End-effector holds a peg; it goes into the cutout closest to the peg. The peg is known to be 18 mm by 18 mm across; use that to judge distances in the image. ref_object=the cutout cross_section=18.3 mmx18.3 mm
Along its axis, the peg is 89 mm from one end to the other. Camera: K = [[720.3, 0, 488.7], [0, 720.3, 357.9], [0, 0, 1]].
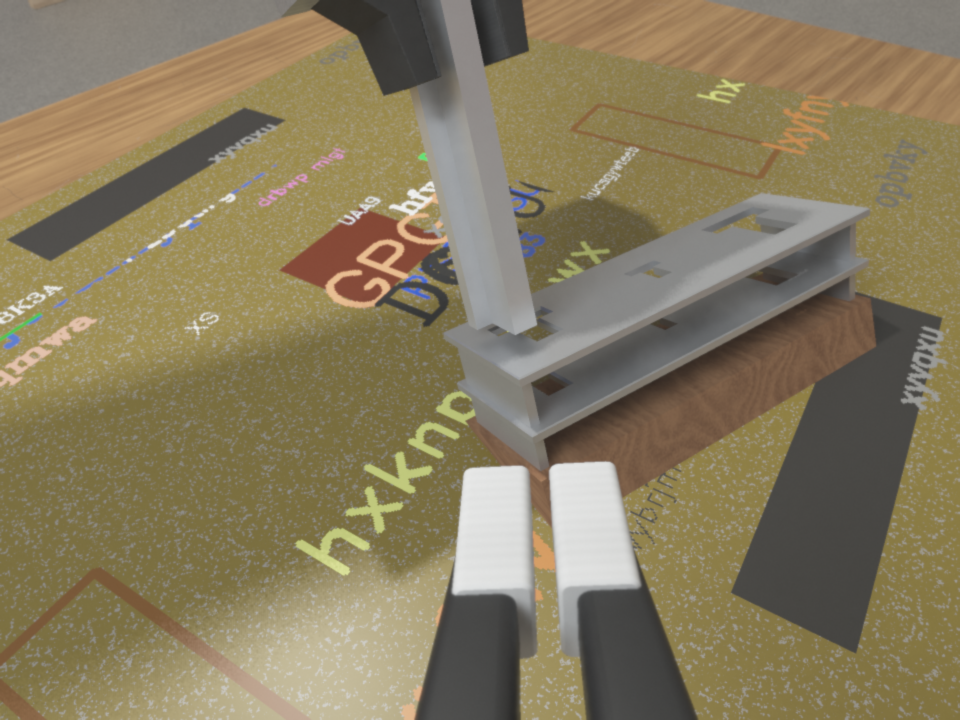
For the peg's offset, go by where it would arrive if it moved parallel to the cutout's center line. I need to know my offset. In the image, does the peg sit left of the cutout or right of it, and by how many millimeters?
Left of it, 6.0 mm
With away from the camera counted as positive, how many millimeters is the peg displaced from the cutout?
-1.9 mm
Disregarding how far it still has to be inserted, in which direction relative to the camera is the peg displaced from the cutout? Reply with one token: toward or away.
toward
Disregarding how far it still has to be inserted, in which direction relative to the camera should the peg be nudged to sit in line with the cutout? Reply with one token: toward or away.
away
